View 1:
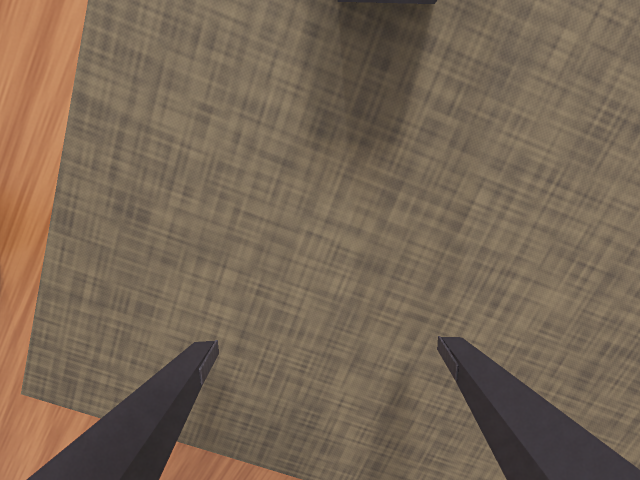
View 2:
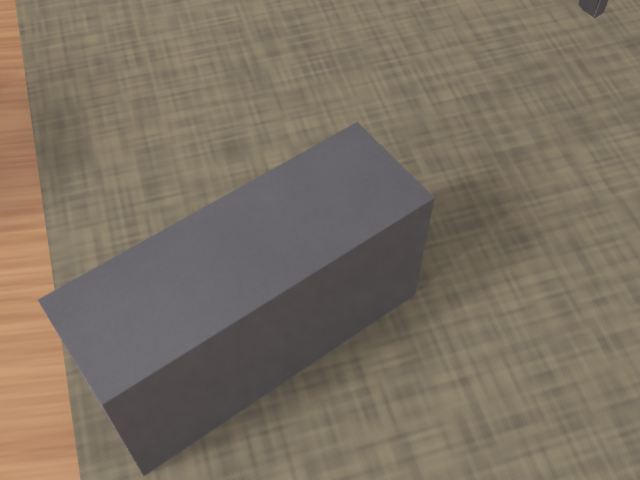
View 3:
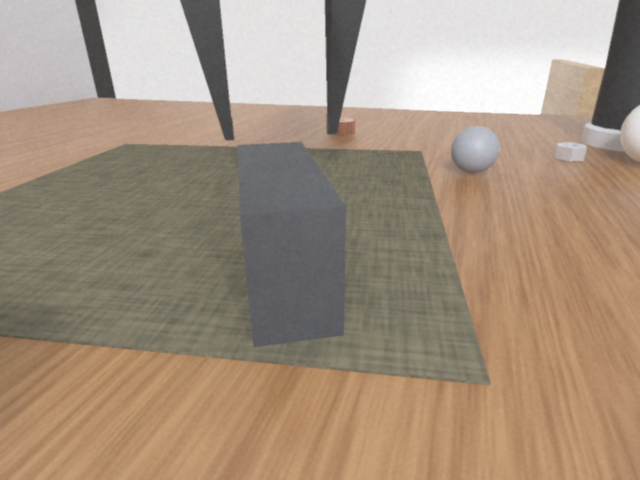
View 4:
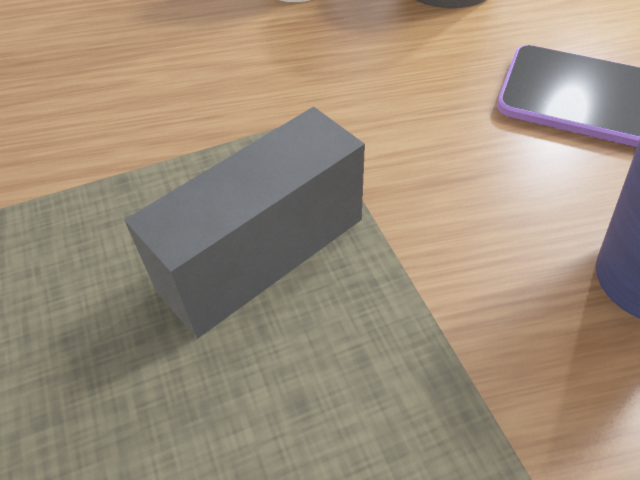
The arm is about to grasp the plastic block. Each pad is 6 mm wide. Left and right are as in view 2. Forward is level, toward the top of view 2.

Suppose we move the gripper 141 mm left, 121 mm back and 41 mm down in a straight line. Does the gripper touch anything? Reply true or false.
true
